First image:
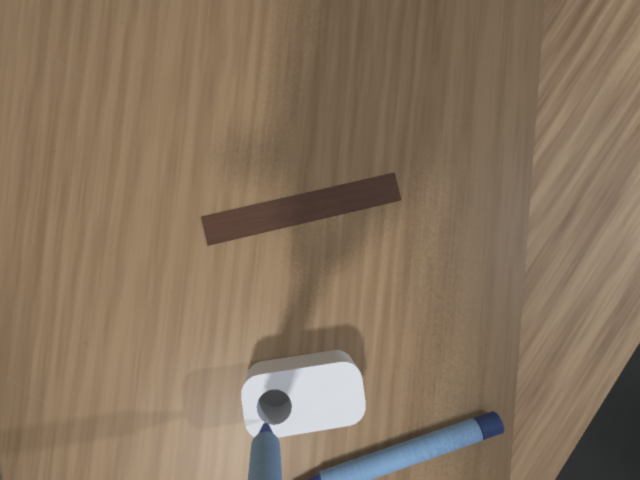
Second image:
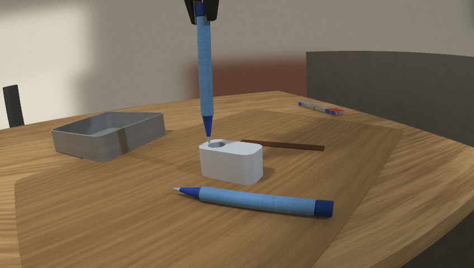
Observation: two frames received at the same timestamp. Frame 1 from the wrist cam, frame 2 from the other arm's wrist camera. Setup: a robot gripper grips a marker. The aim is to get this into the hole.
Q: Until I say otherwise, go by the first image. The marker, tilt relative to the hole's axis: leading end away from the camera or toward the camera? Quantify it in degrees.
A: 0°
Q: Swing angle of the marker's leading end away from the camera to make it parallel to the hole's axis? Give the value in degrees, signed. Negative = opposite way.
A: 0
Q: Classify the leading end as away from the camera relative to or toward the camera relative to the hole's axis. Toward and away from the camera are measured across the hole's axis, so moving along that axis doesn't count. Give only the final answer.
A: away
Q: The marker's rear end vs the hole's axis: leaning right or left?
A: right
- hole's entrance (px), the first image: (274, 407)
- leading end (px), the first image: (265, 421)
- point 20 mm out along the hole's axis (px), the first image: (273, 420)
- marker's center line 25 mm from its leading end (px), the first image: (265, 440)
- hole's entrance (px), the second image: (216, 144)
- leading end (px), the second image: (209, 143)
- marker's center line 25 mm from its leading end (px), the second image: (207, 120)
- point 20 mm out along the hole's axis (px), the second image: (214, 127)
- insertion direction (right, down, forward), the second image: [0.06, 0.96, 0.28]
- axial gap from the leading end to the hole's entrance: 3.0 mm
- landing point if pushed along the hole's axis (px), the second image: (209, 145)
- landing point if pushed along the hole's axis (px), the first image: (266, 419)
